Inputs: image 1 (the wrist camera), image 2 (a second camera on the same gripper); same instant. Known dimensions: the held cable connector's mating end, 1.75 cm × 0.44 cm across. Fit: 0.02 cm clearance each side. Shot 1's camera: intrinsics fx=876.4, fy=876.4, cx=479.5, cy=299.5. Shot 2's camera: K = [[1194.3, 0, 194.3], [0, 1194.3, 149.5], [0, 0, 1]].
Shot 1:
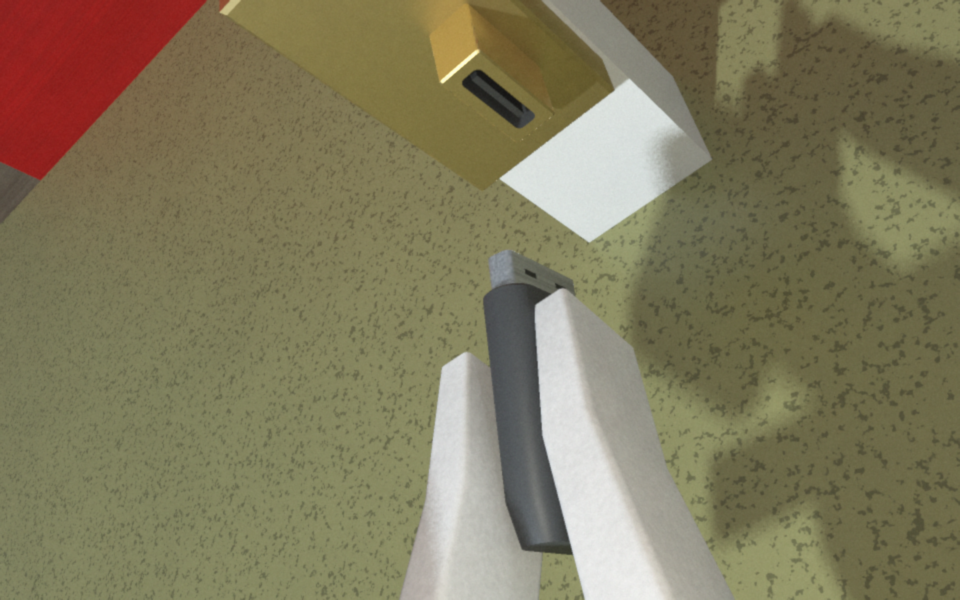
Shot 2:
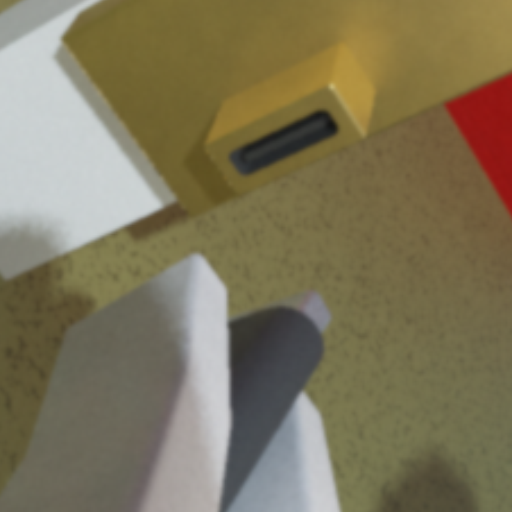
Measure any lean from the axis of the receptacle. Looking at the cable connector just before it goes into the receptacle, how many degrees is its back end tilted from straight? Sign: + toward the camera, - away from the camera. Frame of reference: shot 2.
+3°
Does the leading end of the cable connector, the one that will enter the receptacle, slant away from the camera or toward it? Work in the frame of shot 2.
away
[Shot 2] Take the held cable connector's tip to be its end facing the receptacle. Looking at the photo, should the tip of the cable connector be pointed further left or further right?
It should be pointed further left.
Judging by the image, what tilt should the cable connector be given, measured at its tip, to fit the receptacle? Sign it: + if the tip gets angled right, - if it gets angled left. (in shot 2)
-13°
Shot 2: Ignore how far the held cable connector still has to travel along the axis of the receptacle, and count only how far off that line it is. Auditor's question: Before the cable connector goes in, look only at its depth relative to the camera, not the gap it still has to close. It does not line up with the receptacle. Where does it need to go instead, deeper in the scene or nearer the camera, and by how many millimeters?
Deeper in the scene, 3.7 mm
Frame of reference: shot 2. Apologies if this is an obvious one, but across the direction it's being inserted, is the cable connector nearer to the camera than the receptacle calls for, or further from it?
nearer
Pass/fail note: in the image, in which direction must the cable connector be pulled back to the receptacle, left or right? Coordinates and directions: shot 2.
Left
